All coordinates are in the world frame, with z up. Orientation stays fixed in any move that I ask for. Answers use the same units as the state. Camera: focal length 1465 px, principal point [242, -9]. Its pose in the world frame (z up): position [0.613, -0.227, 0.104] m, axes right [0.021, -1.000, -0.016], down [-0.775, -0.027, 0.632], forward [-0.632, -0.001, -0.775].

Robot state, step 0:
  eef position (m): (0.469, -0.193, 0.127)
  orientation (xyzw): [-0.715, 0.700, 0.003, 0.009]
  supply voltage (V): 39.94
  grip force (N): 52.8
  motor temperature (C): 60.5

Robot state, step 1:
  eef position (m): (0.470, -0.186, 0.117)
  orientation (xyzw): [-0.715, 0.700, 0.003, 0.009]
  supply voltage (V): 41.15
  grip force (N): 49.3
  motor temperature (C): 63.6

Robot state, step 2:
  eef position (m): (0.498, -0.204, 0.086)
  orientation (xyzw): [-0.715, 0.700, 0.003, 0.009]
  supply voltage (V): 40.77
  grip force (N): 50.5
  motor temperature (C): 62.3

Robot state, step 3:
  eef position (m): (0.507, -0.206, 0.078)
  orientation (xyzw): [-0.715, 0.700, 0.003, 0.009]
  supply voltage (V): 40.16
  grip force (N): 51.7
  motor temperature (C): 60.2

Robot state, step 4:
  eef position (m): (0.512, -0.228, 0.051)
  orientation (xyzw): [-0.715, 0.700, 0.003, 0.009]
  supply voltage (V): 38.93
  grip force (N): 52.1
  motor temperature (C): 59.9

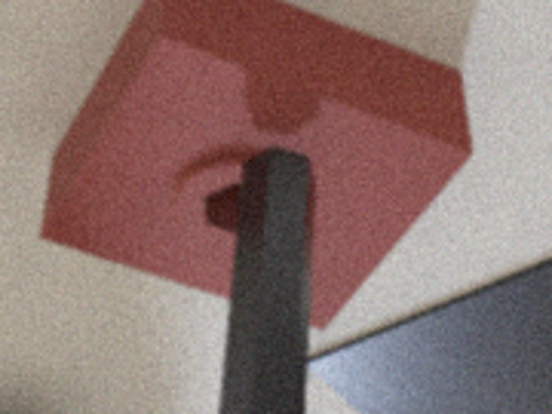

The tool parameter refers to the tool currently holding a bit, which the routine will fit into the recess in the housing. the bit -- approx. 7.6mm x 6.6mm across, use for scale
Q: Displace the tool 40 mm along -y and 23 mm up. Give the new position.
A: (0.512, -0.268, 0.074)
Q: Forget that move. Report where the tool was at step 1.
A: (0.470, -0.186, 0.117)
